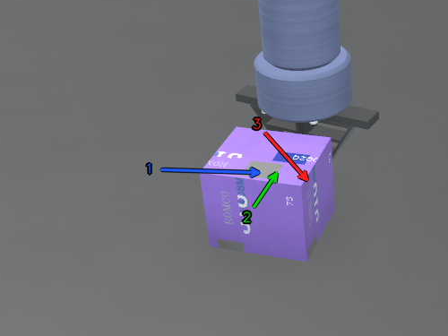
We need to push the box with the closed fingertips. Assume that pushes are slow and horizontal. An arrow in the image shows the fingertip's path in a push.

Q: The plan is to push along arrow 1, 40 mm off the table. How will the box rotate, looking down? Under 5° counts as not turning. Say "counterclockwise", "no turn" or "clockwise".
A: no turn
